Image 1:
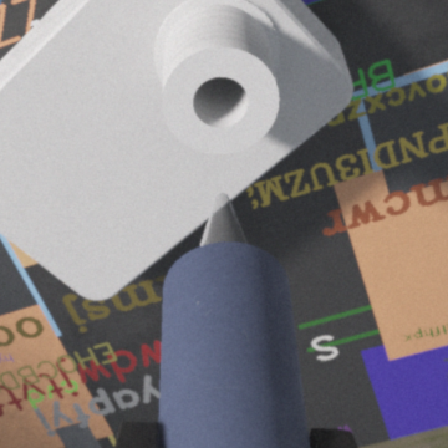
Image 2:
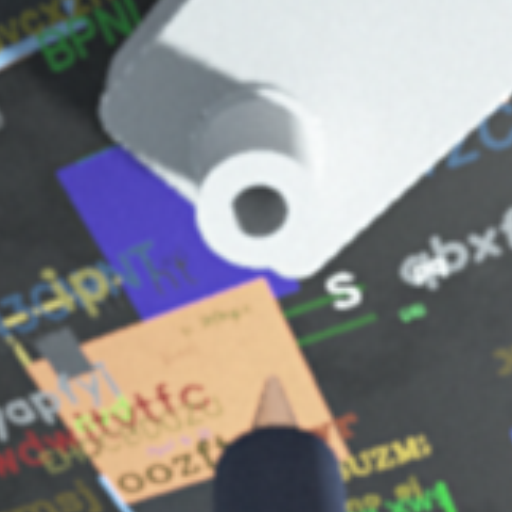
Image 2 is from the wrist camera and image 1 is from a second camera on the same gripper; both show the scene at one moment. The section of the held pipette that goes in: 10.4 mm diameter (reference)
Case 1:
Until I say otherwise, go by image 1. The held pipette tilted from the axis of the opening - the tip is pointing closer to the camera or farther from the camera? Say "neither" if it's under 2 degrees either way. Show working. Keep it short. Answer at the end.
Tip at (221,198)
30 mm back along its center line: (228,328)
If it were straight, that would be at (229,318)
The difference has a component of 10.0 px farther from the camera
At about 6.01 px/mm, that's 10.0 / 6.01 = 1.7 mm
Its tail end leans asin(1.7 / 30) = 3° that way, so its tip points closer to the camera
Answer: closer
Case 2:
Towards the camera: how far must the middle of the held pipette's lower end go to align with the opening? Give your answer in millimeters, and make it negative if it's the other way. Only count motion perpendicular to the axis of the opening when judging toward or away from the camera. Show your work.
Image 1: tip at (221,198), opening at (220,102)
Image 2: tip at (272,380), opening at (259,211)
Let g be the gap along the axis, d the offset away from image 1's camera, and s the offset to the right in image 1
s ≈ -0.9 mm
In image 1 it looks 14.5 mm out along the axis: 0.43 g + 0.9 d = 14.5
In image 2 it looks 24.7 mm out along the axis: 0.47 g - 0.88 d + 0.09 s = 24.7
Solving: g = 43.8 mm, d = -4.8 mm
Answer: -4.8
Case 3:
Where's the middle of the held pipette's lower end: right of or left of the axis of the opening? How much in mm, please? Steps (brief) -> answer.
Tip at (221,198), opening at (220,102)
Gap along the axis ≈ 43.9 mm
Pushed straight in, it lands at (214,79)
Its miss has a component of 4.7 px left
Scale that way ≈ 5.18 px/mm
Offset = 4.7 / 5.18 = 0.9 mm
Answer: 0.9 mm left
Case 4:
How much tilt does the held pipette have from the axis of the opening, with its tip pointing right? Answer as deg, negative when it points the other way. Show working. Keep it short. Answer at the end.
Tip at (221,198)
30 mm back along its center line: (228,328)
If it were straight, that would be at (229,318)
The difference has a component of 2.6 px left
At about 7.7 px/mm, that's 2.6 / 7.7 = 0.3 mm
Its tail end leans asin(0.3 / 30) = 1° that way, so its tip points right
Answer: +1
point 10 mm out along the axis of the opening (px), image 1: (222,126)
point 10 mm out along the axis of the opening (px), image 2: (259,239)
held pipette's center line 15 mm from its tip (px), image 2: (275,440)
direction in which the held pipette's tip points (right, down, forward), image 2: [0.00, -0.63, 0.78]
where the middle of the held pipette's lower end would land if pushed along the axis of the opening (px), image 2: (267,235)
